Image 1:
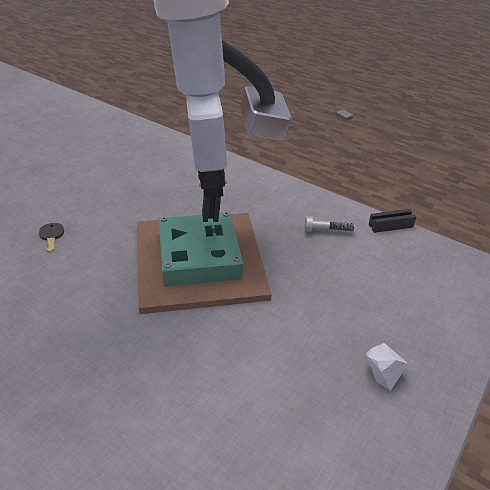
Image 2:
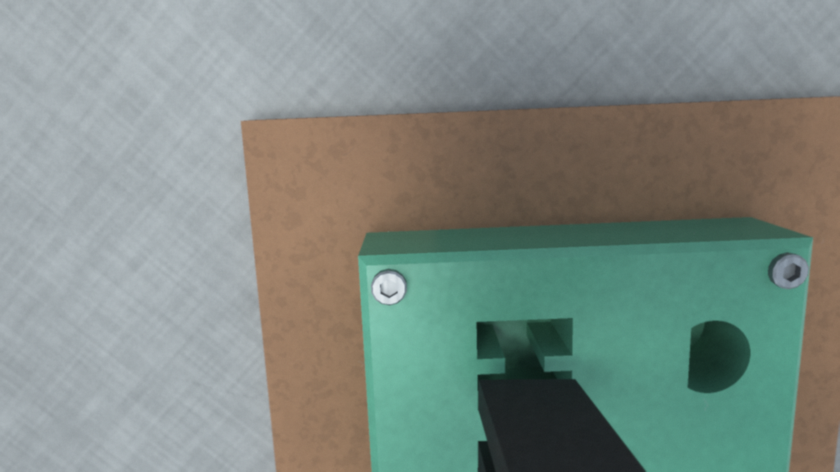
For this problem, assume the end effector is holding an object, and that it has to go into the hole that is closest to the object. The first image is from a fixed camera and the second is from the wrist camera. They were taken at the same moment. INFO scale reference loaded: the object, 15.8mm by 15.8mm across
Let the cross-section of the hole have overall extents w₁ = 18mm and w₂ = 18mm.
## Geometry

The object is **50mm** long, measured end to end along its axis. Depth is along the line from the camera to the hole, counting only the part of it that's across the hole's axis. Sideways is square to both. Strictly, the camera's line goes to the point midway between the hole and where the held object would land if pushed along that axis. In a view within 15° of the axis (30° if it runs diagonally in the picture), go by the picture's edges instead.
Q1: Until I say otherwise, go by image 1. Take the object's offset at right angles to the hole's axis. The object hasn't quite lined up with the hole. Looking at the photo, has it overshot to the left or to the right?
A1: It has overshot to the left.
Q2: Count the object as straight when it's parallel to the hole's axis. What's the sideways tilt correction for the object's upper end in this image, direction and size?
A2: Left, 5°
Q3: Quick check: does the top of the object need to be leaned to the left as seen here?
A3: Yes.
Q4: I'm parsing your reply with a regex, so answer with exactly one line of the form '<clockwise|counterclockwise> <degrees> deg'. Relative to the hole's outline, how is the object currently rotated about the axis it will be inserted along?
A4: clockwise 2 deg
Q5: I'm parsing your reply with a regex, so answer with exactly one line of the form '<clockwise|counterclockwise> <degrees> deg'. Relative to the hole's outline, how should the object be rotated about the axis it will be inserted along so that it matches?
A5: counterclockwise 2 deg
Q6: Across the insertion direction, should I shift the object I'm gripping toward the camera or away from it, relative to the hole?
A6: I should shift it toward the camera.
